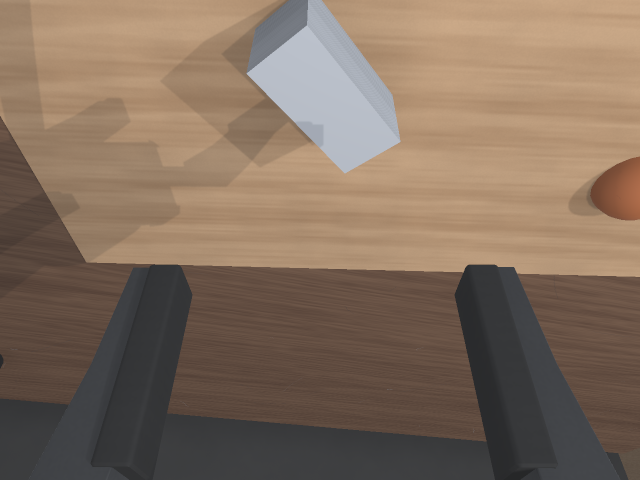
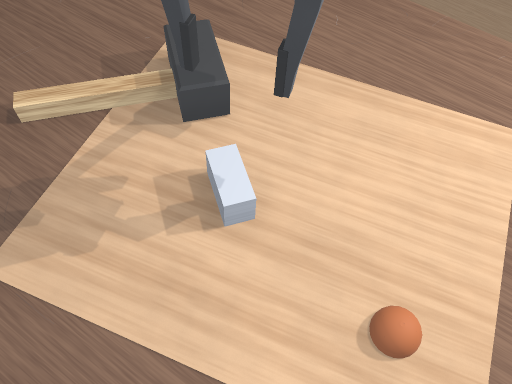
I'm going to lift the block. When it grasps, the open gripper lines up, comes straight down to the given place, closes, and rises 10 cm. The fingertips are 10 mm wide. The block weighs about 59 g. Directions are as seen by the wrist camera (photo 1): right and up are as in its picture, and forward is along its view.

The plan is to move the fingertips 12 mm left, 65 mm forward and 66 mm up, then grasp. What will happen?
The fingers miss it, and close on air.

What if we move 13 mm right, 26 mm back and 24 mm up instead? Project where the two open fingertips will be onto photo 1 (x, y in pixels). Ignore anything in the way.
(217, 155) and (580, 154)
